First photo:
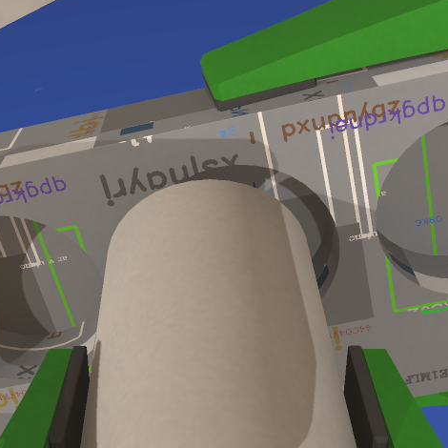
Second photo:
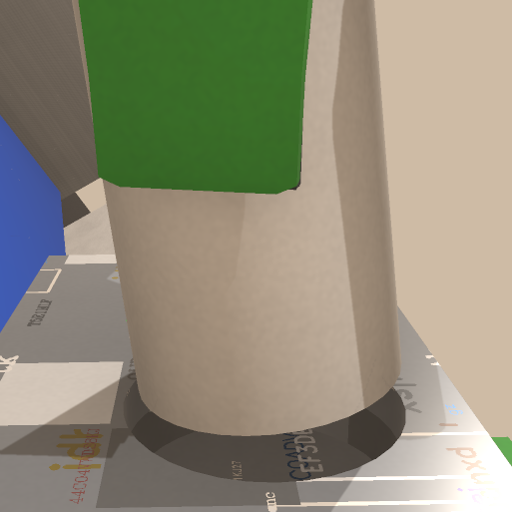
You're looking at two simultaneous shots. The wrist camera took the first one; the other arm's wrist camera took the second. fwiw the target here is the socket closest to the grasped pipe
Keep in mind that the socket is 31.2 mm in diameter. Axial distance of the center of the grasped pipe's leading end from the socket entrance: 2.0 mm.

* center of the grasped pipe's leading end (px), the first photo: (208, 264)
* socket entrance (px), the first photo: (238, 256)
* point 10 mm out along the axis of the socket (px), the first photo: (242, 294)
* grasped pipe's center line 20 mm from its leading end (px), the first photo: (213, 364)
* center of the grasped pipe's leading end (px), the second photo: (267, 366)
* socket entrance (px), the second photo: (262, 400)
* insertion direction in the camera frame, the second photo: [0.02, 0.97, 0.26]
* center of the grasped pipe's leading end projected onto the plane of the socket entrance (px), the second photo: (267, 381)
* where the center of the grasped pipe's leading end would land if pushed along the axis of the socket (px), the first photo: (208, 257)
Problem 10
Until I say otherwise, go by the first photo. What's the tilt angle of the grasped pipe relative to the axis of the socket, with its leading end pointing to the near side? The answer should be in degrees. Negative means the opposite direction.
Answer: 7
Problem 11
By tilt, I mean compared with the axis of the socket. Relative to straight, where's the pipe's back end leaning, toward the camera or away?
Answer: It's leaning away from the camera.
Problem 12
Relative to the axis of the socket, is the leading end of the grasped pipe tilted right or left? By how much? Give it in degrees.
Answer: 1° left
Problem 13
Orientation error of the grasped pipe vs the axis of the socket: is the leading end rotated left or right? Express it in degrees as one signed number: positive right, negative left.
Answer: -1
